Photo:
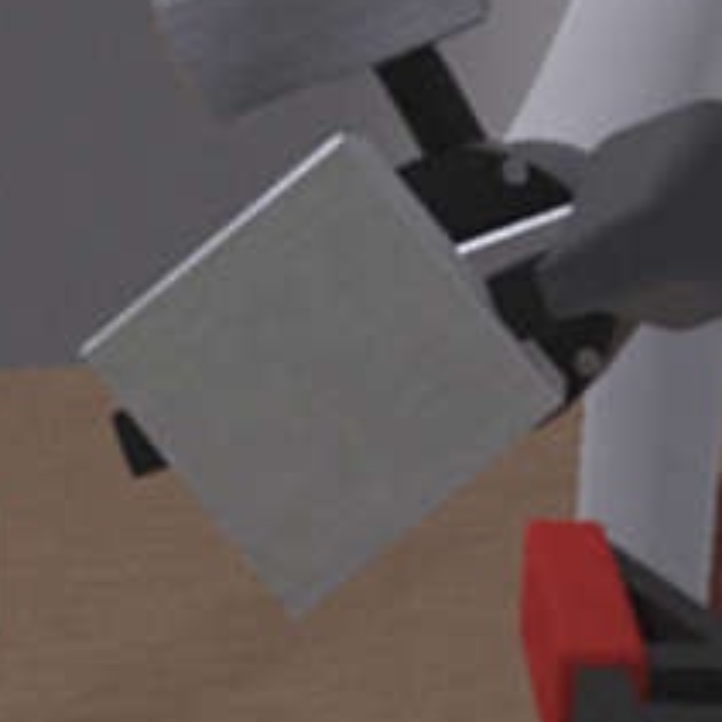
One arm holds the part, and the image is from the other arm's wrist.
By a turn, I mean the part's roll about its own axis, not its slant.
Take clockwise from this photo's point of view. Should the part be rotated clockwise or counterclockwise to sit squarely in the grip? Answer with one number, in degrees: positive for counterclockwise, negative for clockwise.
-19
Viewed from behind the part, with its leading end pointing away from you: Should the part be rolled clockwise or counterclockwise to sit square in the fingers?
Counterclockwise
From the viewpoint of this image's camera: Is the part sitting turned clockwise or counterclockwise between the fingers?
Counterclockwise
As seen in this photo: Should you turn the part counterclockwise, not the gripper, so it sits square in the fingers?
No
